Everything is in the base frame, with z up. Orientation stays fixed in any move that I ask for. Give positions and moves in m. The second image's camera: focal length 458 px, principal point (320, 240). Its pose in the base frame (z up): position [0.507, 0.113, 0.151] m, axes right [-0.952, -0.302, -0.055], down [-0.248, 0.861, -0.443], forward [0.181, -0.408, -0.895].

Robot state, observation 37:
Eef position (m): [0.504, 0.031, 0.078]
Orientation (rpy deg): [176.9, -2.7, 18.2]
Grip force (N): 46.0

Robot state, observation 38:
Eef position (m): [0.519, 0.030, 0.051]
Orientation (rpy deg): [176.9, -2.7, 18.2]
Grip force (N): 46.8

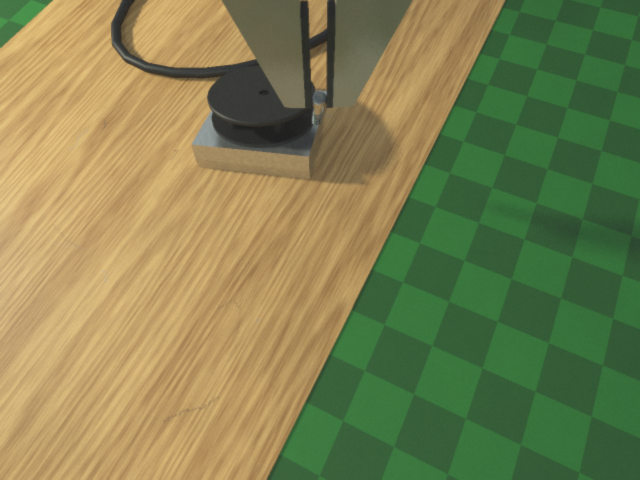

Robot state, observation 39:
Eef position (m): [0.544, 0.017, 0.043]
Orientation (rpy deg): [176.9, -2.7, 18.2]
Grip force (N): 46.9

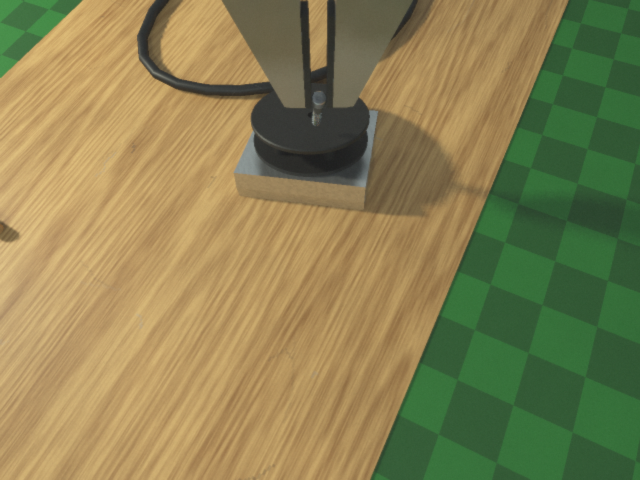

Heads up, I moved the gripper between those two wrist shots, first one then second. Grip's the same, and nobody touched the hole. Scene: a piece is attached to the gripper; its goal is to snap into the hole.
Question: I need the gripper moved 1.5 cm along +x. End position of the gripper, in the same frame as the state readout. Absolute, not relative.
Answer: [0.559, 0.017, 0.043]
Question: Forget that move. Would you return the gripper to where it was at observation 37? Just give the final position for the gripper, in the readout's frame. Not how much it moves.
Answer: [0.504, 0.031, 0.078]
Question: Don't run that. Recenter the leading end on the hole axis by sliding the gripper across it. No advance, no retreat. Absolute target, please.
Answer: [0.549, 0.007, 0.040]
